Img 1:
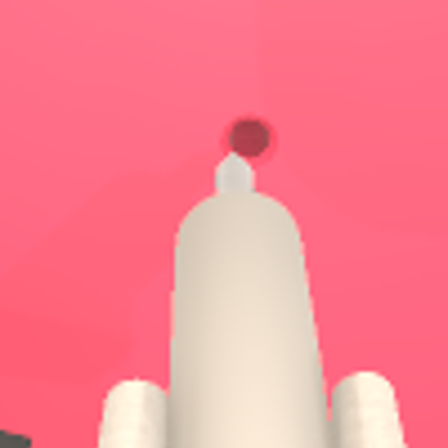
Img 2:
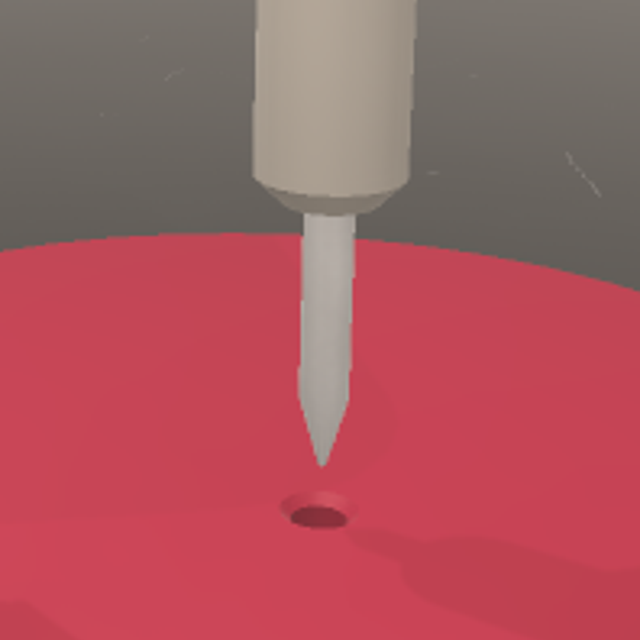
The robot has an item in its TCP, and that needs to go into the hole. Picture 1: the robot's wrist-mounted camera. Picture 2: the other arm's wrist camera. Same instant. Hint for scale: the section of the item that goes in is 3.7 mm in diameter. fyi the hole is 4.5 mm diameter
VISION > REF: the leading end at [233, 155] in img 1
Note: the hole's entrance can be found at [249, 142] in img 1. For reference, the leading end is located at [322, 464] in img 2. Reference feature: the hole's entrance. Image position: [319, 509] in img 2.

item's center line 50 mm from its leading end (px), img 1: [248, 414]
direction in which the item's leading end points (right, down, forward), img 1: [-0.10, -0.31, 0.95]
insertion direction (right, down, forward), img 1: [-0.07, -0.33, 0.94]
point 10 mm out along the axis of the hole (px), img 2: [326, 393]
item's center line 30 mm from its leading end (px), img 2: [334, 77]
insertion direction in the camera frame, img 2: [-0.07, 0.96, 0.28]
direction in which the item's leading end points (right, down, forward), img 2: [-0.04, 0.96, 0.26]
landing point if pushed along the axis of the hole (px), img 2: [318, 520]
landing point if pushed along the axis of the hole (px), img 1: [233, 138]

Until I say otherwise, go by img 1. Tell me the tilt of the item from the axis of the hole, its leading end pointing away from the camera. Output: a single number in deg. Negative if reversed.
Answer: 1.2

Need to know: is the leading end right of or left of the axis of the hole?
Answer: left

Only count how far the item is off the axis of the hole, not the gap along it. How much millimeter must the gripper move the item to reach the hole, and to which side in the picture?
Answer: 2 mm to the right

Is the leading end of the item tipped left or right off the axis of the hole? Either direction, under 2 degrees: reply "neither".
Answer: neither

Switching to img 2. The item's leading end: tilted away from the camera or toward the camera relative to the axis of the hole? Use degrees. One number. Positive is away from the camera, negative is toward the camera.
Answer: -1.0

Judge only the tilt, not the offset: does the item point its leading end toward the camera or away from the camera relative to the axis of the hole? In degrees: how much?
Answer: toward, 1.0 degrees
